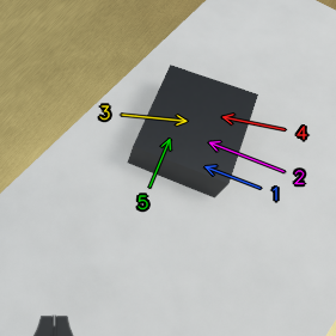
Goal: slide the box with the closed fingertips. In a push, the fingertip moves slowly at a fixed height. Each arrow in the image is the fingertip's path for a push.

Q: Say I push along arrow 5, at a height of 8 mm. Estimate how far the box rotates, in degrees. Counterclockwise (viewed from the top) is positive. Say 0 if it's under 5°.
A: -10
